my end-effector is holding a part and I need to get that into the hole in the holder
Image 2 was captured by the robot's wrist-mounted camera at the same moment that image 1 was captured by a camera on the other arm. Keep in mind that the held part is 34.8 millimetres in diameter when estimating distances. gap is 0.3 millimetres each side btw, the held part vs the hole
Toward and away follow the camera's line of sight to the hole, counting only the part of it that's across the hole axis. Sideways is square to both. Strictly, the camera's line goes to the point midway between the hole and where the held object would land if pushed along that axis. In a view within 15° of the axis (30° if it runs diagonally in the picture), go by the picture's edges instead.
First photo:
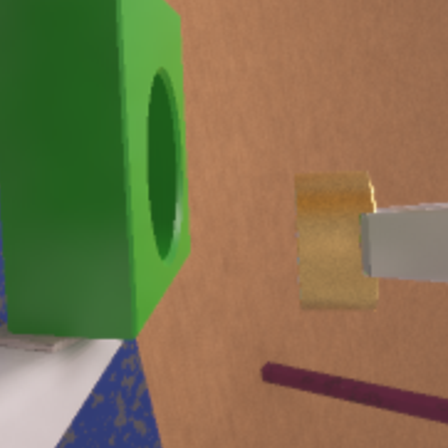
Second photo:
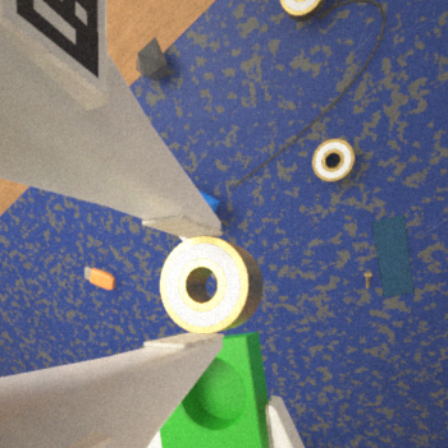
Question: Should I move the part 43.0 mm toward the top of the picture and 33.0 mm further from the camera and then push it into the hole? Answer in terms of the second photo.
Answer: No. That move goes the wrong way. Move the part 43.0 mm toward the bottom of the picture and 33.0 mm further from the camera. Then guide it straight in.
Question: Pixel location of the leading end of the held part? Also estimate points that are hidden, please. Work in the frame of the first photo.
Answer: (297, 240)
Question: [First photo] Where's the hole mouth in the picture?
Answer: (167, 166)
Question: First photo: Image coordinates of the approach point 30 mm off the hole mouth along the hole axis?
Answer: (335, 161)
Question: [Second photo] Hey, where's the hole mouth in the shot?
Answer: (209, 394)
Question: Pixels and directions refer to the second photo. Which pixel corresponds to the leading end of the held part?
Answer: (220, 286)
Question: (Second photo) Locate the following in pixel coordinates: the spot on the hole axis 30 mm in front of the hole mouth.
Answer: (178, 414)
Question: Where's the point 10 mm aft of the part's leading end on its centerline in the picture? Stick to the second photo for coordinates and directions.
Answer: (210, 285)
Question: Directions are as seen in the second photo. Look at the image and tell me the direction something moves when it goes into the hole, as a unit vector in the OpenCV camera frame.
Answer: [0.41, 0.01, 0.91]
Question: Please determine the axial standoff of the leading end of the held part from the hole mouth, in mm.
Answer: 24.1
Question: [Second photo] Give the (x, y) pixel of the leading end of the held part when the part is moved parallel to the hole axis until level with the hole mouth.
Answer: (241, 287)
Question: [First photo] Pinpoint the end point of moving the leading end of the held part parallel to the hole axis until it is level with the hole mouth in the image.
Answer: (202, 241)
